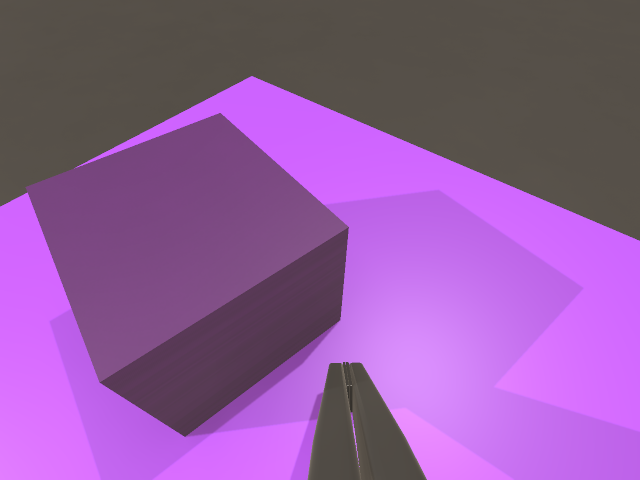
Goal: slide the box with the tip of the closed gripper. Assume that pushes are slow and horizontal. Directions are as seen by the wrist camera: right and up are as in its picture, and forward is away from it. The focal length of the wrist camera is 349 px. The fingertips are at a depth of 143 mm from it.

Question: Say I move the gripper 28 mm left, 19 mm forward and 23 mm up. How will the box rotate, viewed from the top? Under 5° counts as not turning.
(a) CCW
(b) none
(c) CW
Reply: a

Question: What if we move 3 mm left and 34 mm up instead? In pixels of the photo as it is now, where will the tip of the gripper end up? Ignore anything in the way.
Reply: [337, 289]

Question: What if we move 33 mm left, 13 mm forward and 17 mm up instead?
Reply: [268, 324]

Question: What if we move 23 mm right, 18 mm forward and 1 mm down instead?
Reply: [393, 359]

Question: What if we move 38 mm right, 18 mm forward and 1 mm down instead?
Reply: [424, 361]
